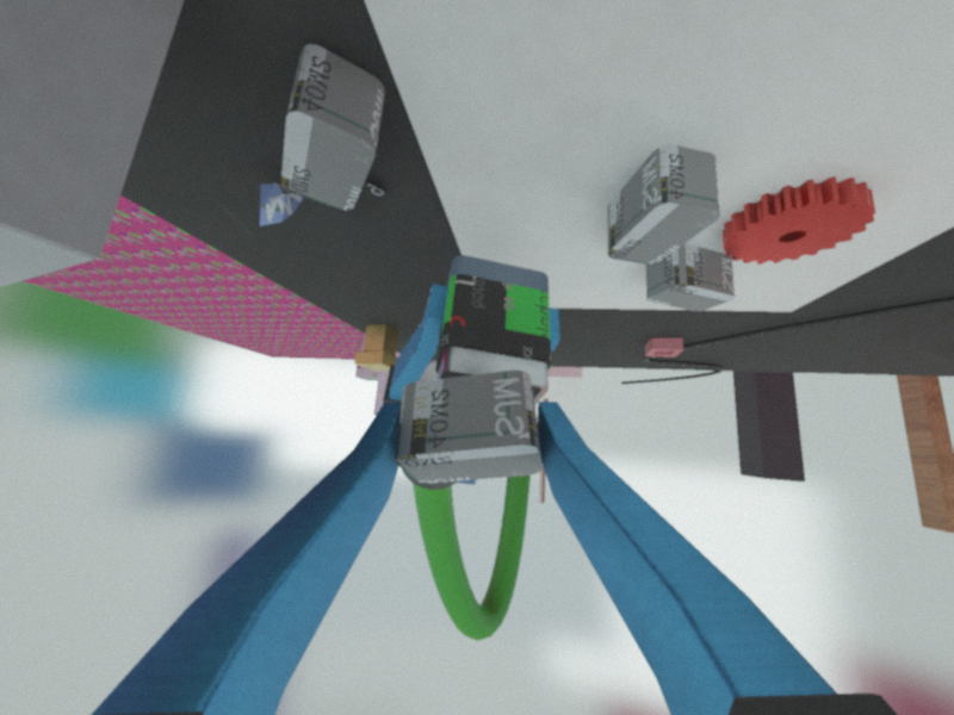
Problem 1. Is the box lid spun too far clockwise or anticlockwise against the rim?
anticlockwise
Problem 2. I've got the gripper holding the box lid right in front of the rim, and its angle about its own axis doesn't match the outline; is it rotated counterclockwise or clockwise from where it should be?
It's rotated 24° counterclockwise from where it should be.
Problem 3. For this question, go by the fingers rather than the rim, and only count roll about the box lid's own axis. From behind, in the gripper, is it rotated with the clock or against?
against
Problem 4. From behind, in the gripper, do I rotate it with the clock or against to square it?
with
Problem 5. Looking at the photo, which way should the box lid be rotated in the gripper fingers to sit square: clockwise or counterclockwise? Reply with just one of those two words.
clockwise
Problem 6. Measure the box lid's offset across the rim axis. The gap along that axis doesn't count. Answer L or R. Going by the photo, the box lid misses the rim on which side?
L
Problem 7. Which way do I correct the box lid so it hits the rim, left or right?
right
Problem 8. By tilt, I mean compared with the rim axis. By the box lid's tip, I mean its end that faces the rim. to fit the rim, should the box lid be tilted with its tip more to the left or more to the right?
right
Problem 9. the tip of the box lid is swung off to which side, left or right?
left
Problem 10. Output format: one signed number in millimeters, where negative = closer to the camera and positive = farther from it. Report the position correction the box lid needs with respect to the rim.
5
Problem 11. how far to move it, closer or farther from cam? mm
farther, 5 mm
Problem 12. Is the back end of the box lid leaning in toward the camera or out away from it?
toward
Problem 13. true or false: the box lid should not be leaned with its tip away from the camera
true
